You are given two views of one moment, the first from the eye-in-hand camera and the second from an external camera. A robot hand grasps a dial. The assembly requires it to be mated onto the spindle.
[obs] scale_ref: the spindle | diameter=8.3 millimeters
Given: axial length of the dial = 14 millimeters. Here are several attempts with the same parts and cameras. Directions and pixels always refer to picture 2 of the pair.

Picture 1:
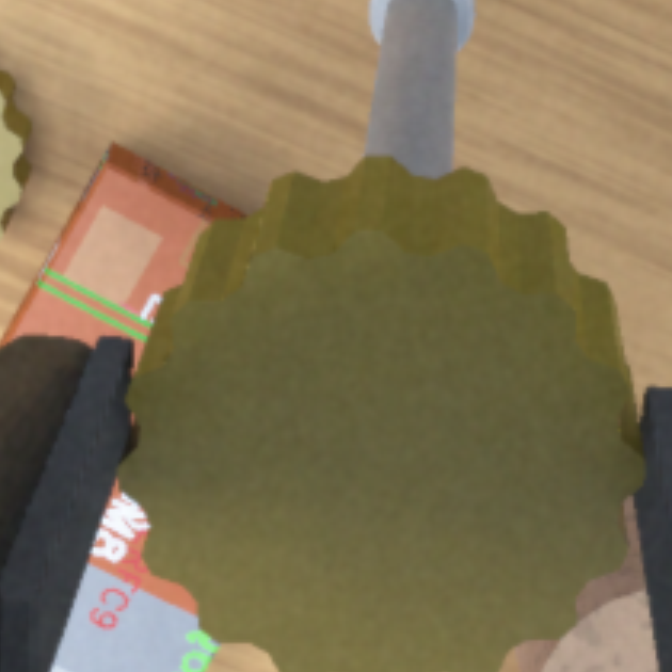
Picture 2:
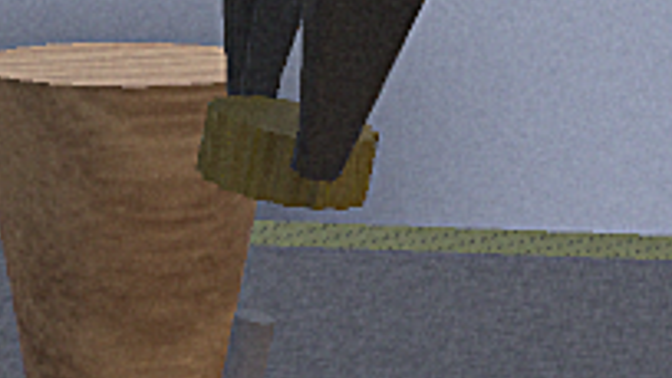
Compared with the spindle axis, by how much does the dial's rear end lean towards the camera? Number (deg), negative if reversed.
0

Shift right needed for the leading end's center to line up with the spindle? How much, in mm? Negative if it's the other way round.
0.0

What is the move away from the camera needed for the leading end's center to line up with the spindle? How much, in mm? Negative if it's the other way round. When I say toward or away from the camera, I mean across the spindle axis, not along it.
0.0

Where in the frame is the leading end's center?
(280, 185)

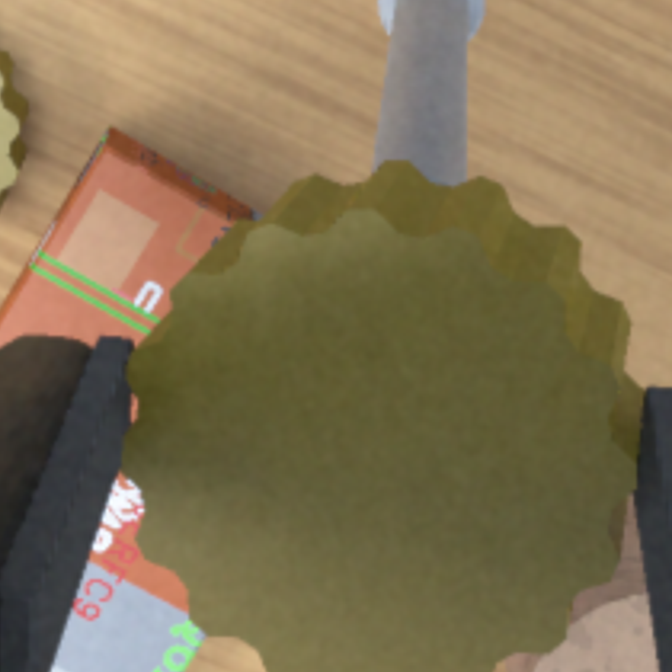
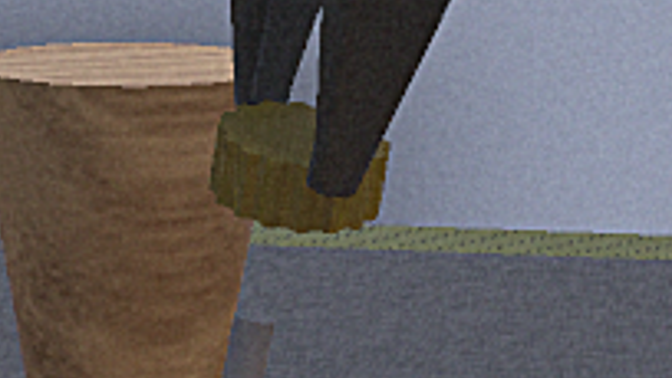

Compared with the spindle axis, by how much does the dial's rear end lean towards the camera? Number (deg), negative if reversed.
+10

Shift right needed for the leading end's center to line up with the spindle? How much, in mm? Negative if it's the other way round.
-3.1

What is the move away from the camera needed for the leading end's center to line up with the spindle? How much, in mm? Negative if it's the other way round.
-1.5

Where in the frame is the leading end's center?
(294, 197)

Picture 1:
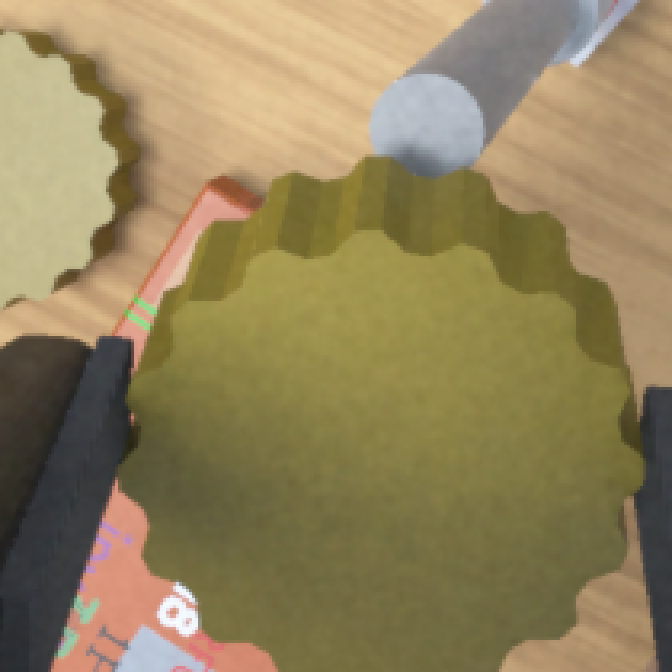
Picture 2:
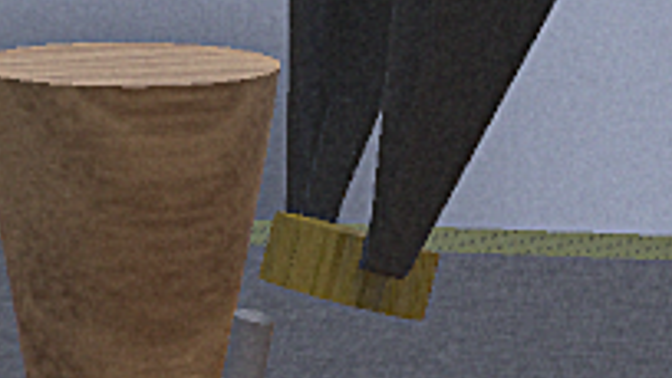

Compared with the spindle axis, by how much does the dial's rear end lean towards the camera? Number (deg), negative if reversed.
-12

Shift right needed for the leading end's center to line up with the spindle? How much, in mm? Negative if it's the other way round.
-16.0

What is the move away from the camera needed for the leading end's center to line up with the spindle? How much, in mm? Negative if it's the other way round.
-6.3

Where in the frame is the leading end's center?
(340, 299)
